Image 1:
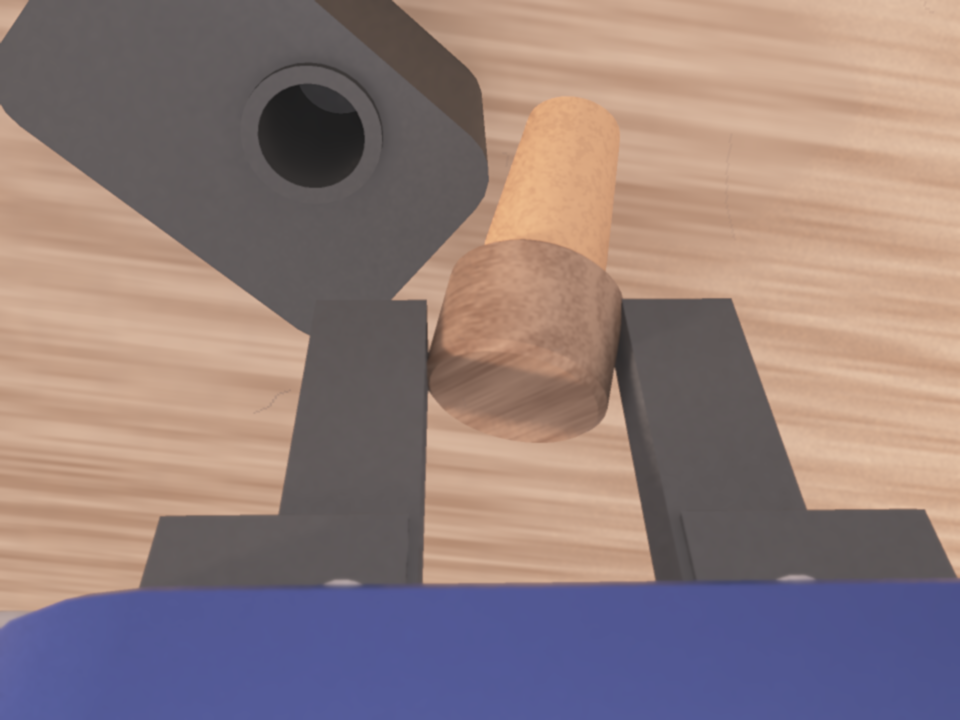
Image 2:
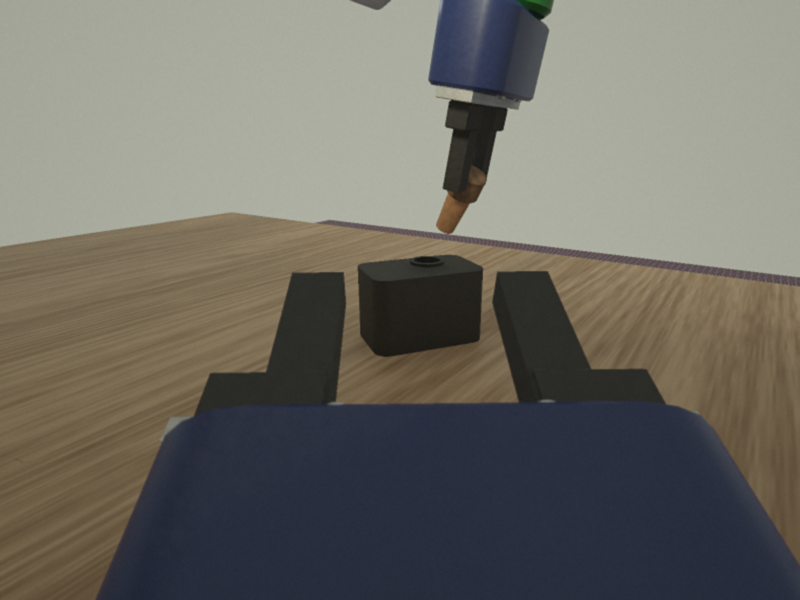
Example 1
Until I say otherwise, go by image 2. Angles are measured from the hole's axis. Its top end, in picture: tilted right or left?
right

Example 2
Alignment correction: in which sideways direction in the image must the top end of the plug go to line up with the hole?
Left

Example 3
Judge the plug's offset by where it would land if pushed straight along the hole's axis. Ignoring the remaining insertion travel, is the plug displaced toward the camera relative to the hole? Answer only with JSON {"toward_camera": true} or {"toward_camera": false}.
{"toward_camera": false}

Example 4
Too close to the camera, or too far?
Too far.

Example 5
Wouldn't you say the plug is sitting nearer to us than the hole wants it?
No

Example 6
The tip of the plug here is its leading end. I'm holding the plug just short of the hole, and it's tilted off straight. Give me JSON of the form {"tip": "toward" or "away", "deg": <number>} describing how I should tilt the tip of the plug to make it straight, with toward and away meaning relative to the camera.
{"tip": "toward", "deg": 25}

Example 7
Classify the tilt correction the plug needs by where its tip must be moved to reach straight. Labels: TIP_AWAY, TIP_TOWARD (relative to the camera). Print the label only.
TIP_TOWARD

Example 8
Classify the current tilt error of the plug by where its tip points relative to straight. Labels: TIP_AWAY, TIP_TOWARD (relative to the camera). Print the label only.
TIP_AWAY

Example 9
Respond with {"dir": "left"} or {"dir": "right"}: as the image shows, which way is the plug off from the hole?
{"dir": "right"}

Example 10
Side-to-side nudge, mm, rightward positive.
-12 mm

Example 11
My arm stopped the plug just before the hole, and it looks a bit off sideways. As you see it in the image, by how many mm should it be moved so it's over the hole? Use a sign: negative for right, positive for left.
+12 mm
